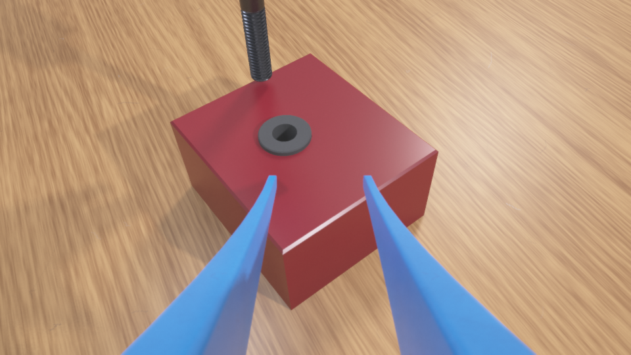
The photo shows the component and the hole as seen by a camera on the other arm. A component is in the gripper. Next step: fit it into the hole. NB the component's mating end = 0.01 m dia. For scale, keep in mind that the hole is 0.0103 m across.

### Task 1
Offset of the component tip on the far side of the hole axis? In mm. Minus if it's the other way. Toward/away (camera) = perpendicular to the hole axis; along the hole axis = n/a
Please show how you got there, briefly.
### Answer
Tip at [261, 75], hole at [284, 132]
Gap along the axis ≈ 1.7 mm
Pushed straight in, it lands at [262, 78]
Its miss has a component of 56.6 px further from the camera
Scale that way ≈ 1.55 px/mm
Offset = 56.6 / 1.55 = 36.5 mm
Answer: 36.5

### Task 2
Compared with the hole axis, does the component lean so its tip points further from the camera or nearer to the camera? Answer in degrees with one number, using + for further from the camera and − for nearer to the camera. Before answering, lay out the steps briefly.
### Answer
If it were straight, the component would be seen about 52° from end-on
It's seen about 49° from end-on
Its rear end leans 52 - 49 = 3° nearer to the camera, so its tip points further from the camera
Answer: 3
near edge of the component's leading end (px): [262, 82]
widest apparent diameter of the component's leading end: 21 px
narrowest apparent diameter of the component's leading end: 14 px
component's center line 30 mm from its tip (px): [254, 17]
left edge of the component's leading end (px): [250, 76]
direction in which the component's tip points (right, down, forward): [0.02, 0.61, 0.79]
